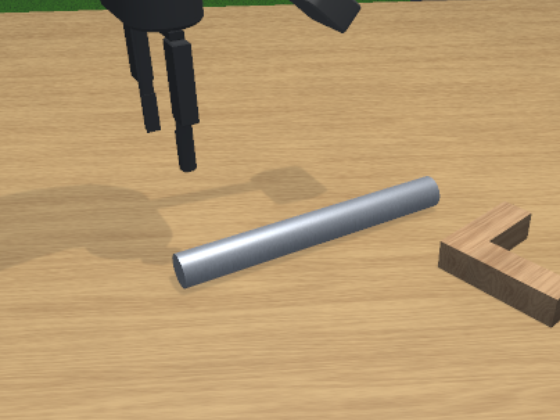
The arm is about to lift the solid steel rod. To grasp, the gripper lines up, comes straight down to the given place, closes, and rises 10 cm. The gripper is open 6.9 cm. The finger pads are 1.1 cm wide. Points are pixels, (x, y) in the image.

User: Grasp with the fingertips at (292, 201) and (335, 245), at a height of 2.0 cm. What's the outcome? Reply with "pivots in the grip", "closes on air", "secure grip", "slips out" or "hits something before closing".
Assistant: slips out
